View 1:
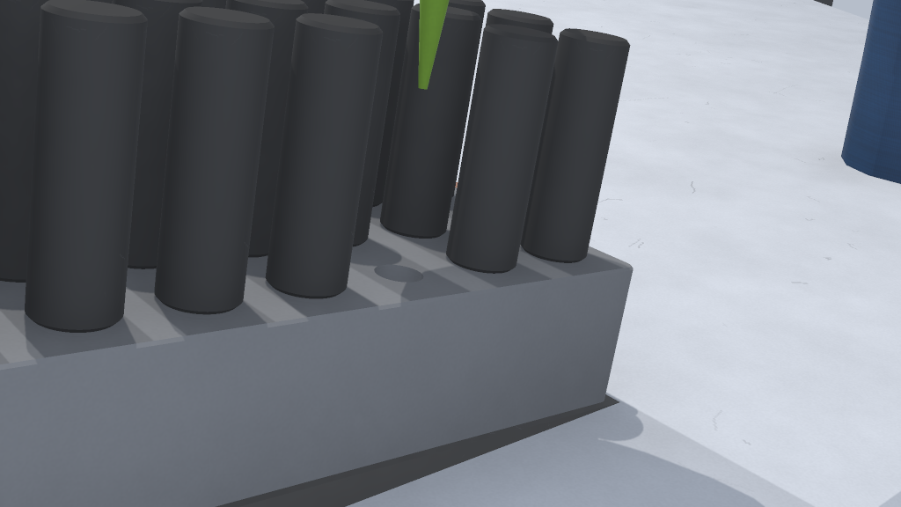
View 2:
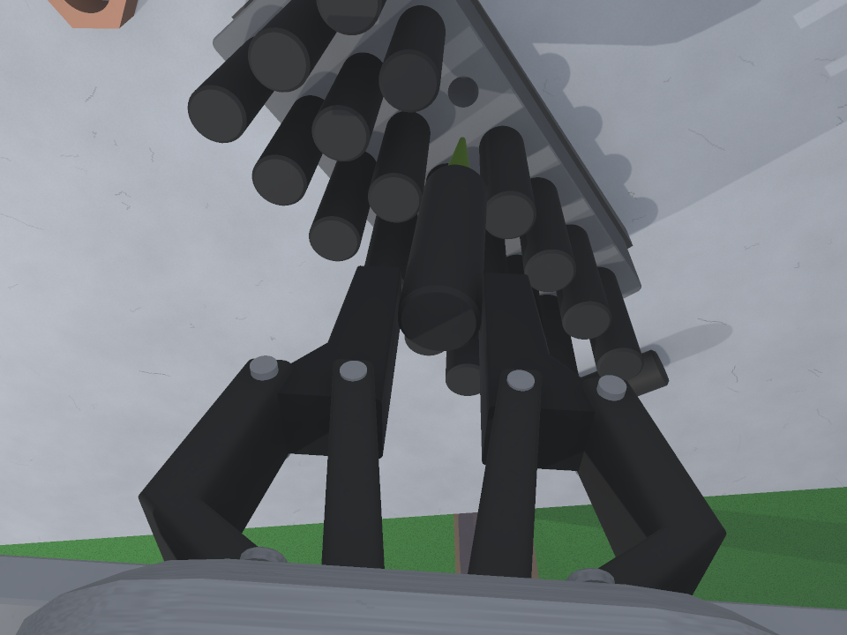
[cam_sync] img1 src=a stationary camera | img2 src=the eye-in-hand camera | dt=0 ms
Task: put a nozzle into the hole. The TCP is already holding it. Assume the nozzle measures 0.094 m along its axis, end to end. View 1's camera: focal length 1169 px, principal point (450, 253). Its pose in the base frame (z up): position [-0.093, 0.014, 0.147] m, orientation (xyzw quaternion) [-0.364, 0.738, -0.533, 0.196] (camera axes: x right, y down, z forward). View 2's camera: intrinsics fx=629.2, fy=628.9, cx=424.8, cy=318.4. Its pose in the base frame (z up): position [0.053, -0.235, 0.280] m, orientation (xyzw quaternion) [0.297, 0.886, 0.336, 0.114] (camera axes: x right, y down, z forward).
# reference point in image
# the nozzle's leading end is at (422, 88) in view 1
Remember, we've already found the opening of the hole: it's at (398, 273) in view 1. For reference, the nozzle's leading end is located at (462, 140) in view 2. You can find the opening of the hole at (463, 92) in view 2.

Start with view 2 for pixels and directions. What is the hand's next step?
Tilt the nozzle's back end 3° to the right, pivoting on its tip. Shift the nozzle 1.1 mm toward the viewer. Then push it straight in.

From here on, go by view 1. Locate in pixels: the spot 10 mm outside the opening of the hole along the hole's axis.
(405, 232)

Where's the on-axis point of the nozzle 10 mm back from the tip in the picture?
(428, 43)

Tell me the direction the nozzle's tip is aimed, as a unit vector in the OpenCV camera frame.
[-0.14, 0.96, 0.26]

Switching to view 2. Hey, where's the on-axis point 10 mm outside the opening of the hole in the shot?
(463, 101)

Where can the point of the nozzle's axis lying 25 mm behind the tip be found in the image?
(457, 174)

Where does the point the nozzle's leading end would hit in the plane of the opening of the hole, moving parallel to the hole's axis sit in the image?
(463, 95)

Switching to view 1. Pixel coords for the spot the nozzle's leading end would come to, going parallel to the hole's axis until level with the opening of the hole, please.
(394, 272)

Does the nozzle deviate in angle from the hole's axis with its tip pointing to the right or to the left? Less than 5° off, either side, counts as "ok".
ok
